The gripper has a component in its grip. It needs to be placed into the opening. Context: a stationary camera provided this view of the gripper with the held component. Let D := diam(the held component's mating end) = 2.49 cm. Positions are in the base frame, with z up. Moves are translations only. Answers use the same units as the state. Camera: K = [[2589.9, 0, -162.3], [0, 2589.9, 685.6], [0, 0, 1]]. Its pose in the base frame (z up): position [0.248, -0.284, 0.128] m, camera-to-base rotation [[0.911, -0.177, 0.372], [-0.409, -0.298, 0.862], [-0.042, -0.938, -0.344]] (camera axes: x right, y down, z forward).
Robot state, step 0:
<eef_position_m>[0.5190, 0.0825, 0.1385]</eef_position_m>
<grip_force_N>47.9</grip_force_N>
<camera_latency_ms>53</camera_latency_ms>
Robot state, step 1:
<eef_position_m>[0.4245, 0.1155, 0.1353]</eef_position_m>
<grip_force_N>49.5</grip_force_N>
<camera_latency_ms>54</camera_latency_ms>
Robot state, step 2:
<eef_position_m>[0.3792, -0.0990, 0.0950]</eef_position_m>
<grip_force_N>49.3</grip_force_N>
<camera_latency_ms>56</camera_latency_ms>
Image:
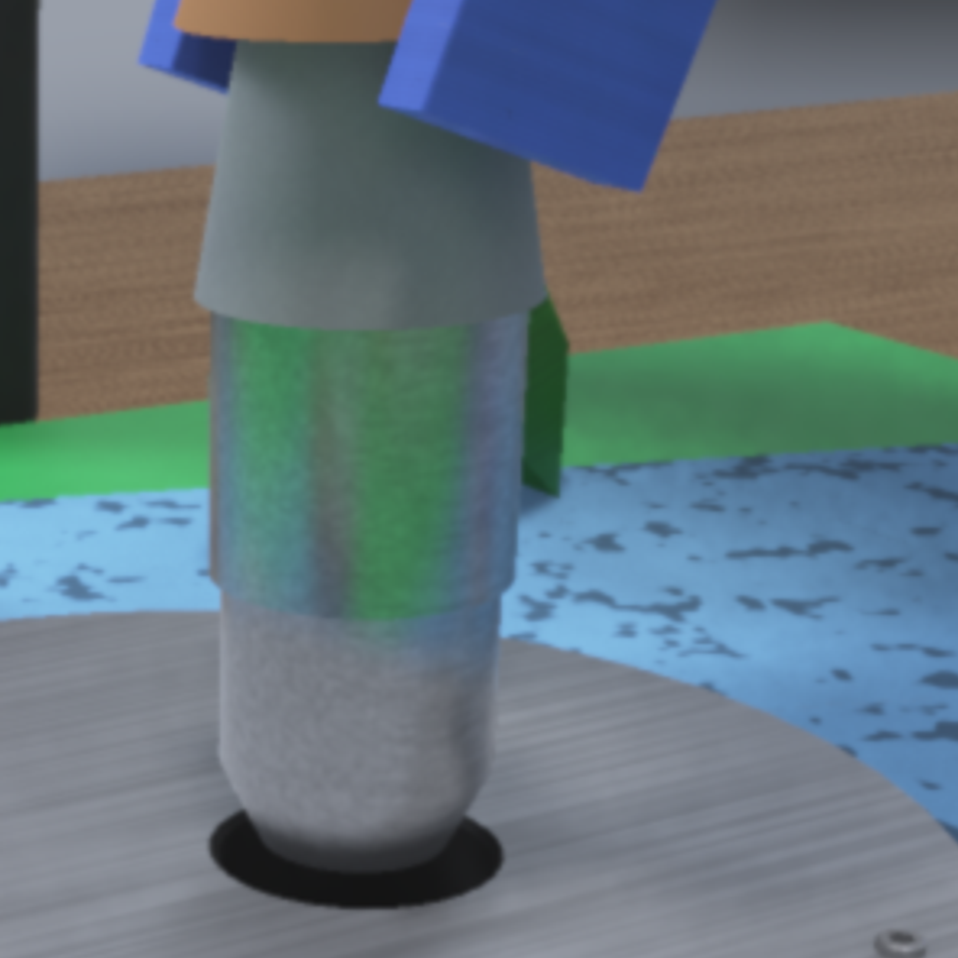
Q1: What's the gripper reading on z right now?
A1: 0.0950
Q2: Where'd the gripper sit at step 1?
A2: [0.4245, 0.1155, 0.1353]
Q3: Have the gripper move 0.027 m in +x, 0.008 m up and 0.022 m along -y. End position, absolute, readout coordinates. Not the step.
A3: [0.4062, -0.1210, 0.1030]
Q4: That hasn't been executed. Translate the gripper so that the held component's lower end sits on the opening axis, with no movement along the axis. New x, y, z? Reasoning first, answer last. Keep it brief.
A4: Now at [0.3792, -0.0990, 0.0950]
Move by [0.0002, 0.0000, 0.0000]
x: 0.3792 + 0.0002 = 0.3794
y: -0.0990 + 0.0000 = -0.0990
z: 0.0950 + 0.0000 = 0.0950
So: [0.3794, -0.0990, 0.0950]
